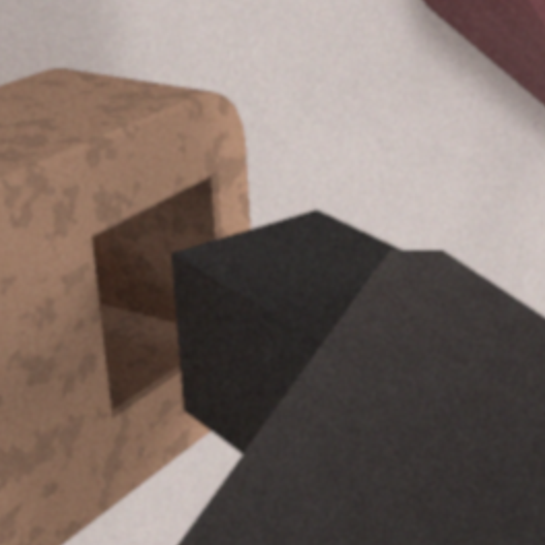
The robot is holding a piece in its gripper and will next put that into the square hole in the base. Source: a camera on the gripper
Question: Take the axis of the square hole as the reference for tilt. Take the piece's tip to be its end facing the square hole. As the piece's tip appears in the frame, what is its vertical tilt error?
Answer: Tip tilted up

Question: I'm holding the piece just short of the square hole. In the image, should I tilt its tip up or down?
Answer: Down

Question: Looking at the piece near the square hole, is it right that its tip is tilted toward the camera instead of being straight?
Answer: No

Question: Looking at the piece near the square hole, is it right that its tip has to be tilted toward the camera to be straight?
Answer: Yes

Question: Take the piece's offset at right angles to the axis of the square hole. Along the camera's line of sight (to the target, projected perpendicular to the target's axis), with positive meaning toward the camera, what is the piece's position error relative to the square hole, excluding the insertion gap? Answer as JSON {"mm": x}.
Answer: {"mm": 1}
